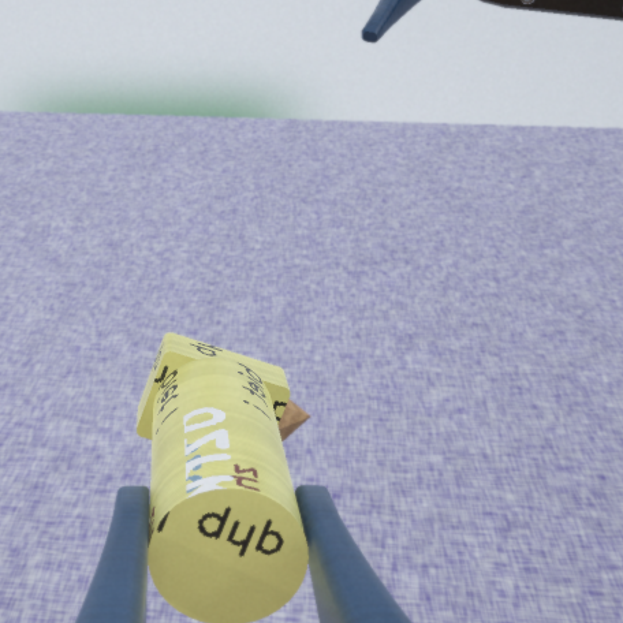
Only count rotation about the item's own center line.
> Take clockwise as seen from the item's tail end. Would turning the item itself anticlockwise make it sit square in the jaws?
Yes
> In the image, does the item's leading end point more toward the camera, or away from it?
Away
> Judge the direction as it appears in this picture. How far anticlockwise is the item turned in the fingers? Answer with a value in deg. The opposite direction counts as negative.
-19
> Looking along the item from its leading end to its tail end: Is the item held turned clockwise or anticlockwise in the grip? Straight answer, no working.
Anticlockwise
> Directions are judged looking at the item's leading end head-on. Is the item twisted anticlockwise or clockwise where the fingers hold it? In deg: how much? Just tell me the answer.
19° anticlockwise
